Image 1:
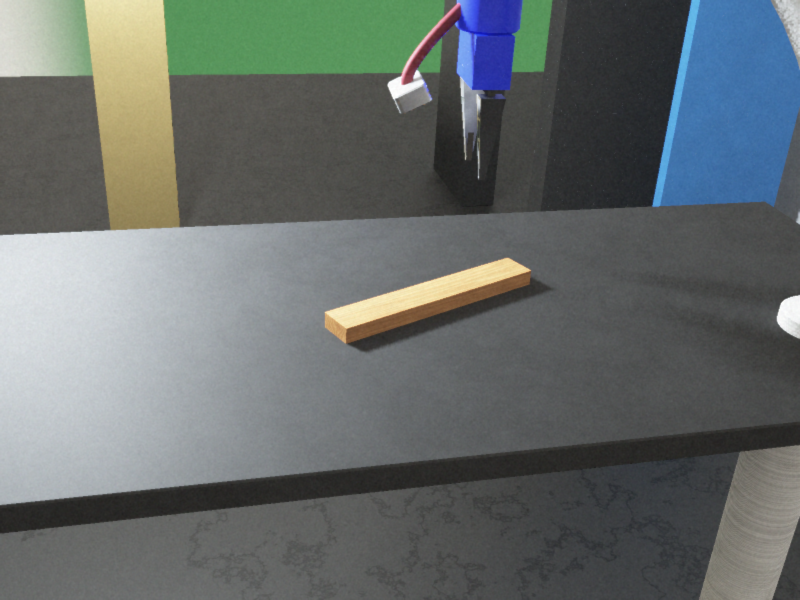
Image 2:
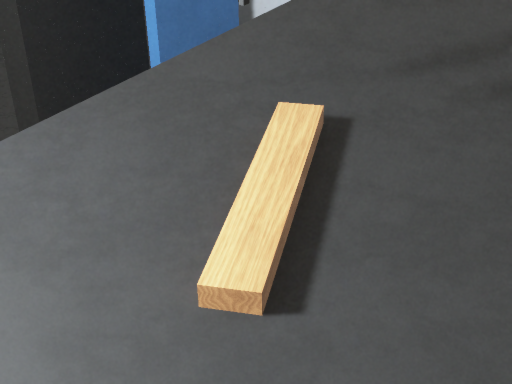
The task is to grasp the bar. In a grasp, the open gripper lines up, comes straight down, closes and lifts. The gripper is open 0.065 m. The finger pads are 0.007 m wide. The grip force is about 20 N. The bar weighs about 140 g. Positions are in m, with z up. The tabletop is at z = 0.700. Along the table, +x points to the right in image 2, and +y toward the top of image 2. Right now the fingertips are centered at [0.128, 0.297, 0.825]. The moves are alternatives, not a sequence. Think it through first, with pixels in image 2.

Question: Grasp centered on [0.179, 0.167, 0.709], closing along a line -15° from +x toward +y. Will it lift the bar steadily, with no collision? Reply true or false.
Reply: Open fingertips: [236, 186] and [315, 196]
Their height above the table: 0.009 m
Way in: clear.
The fingers overlap it by 0.011 m from their tips.
Width at the pads: 0.042 m
Once gripped, the pads press on it head-on.
Weight: about 140 g
Center of mass: [272, 189], 0.002 m horizontally from the middle of where it's gripped
The pads can hold that.
Answer: true

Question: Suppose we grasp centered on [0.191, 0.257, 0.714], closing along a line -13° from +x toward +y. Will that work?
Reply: Open fingertips: [252, 128] and [323, 134]
Their height above the table: 0.014 m
Way in: clear.
The fingers overlap it by 0.005 m from their tips.
Width at the pads: 0.042 m
Once gripped, the pads press on it head-on.
Weight: about 140 g
Center of mass: [272, 189], 0.090 m horizontally from the middle of where it's gripped
The pads can hold that.
Answer: Yes

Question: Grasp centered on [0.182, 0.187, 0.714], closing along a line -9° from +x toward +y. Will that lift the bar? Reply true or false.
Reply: Open fingertips: [239, 169] and [318, 174]
Their height above the table: 0.014 m
Way in: clear.
The fingers overlap it by 0.005 m from their tips.
Width at the pads: 0.043 m
Once gripped, the pads press on it head-on.
Weight: about 140 g
Center of mass: [272, 189], 0.019 m horizontally from the middle of where it's gripped
The pads can hold that.
Answer: true

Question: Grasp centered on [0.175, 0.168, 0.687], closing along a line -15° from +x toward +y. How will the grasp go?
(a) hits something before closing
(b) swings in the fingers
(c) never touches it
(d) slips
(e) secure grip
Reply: Open fingertips: [232, 208] and [310, 218]
Their height above the table: -0.013 m
Way in: a finger hits the table at [232, 192].
Answer: a

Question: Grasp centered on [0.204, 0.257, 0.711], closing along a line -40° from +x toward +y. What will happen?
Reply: Open fingertips: [273, 123] and [331, 144]
Their height above the table: 0.011 m
Way in: a finger hits the bar at [272, 117].
Answer: A finger hits the bar on the way in.

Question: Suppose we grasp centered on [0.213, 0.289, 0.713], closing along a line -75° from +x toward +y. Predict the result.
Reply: Open fingertips: [299, 101] and [321, 132]
Their height above the table: 0.013 m
Way in: a finger hits the bar at [316, 126].
Answer: A finger hits the bar on the way in.
